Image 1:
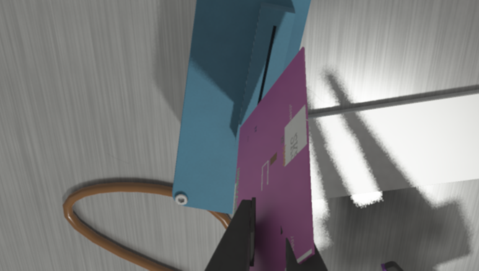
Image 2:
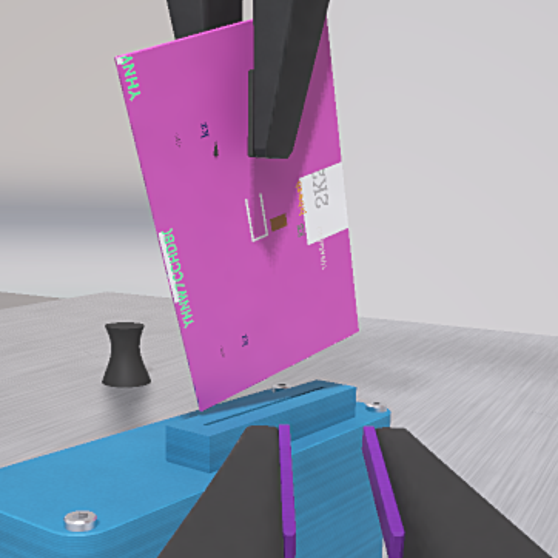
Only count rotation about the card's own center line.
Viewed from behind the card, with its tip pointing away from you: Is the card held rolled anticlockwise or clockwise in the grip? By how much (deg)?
clockwise, 28.5 deg

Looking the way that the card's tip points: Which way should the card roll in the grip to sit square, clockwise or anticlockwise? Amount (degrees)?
anticlockwise, 28.5 deg
